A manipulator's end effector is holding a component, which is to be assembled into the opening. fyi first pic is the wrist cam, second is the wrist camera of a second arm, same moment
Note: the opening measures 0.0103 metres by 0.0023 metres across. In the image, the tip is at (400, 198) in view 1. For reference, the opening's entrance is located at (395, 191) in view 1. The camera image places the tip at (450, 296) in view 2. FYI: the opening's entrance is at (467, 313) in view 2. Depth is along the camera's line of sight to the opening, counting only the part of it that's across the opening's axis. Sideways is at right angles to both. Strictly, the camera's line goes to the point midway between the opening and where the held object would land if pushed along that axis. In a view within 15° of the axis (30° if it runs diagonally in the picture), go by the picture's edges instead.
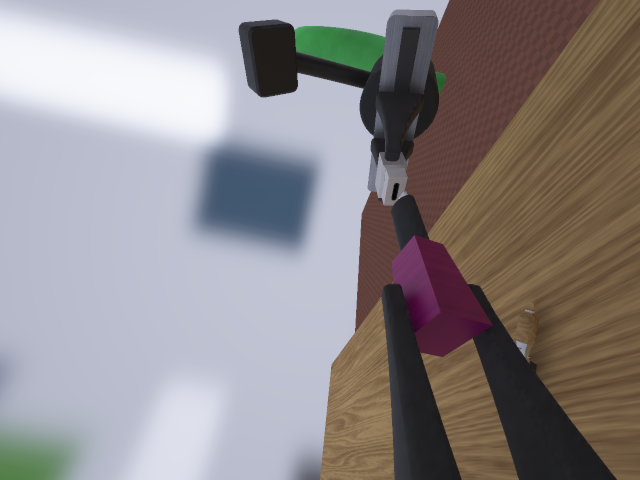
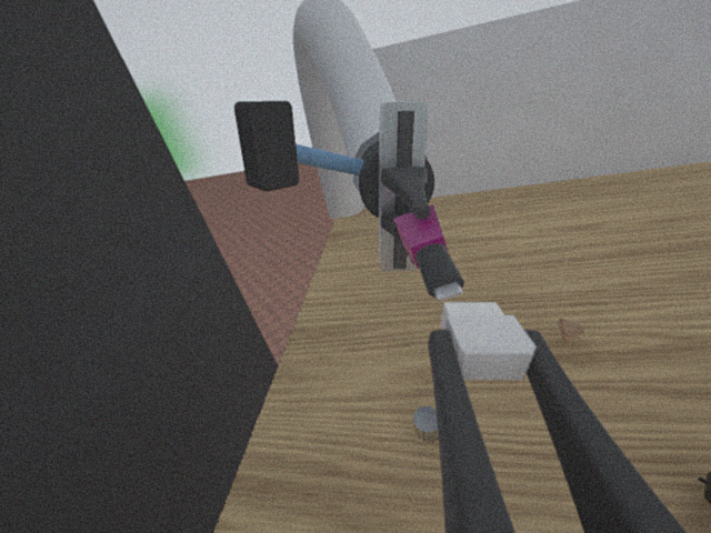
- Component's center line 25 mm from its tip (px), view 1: (410, 234)

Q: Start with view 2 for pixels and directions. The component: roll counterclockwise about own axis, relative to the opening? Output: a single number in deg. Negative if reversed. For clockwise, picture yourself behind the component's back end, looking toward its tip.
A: -22
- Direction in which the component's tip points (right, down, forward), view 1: [0.02, -0.69, 0.72]
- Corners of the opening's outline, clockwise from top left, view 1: (394, 183), (399, 183), (395, 200), (391, 200)
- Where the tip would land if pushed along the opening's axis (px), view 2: (458, 313)

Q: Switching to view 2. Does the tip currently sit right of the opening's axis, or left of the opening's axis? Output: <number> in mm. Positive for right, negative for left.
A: -3

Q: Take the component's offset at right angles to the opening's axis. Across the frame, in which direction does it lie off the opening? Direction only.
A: left
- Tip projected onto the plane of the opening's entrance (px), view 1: (396, 186)

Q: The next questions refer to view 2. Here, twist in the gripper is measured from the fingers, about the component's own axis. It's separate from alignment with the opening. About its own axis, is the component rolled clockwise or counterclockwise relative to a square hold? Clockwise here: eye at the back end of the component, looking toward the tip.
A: Clockwise
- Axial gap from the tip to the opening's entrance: 10 mm
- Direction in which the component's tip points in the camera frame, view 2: [0.00, 0.48, -0.87]
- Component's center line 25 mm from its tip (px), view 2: (435, 264)

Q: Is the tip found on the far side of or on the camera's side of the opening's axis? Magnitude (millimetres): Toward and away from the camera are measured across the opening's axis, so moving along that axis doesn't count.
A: 2 mm to the camera's side

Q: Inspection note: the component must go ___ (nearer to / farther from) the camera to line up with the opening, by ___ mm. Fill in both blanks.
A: Farther from, 2 mm
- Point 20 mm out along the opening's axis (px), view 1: (403, 216)
